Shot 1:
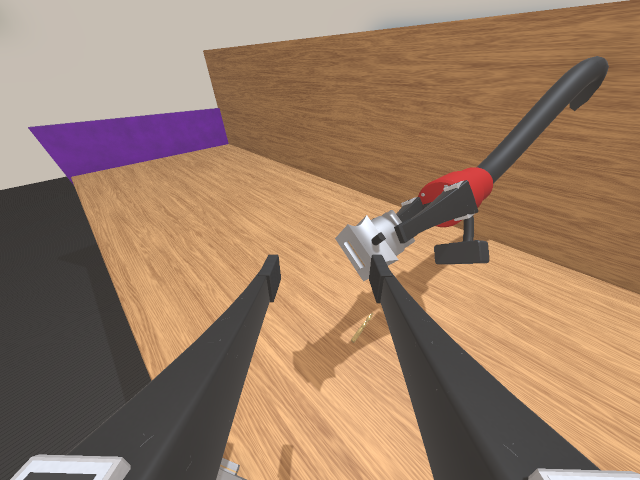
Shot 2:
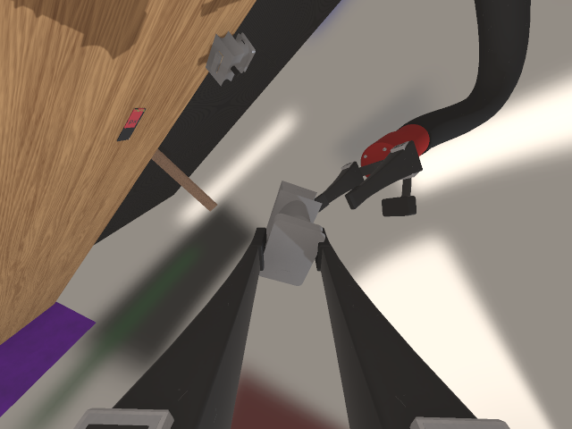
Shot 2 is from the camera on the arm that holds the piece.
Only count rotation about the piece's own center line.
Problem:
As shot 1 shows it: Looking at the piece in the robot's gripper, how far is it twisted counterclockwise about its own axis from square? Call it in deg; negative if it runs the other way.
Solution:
19
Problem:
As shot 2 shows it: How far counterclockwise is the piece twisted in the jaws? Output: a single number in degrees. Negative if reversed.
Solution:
-19
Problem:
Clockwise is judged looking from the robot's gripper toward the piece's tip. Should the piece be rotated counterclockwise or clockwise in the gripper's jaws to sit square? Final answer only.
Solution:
counterclockwise
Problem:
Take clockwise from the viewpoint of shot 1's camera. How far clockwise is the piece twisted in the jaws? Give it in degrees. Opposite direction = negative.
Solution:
-19
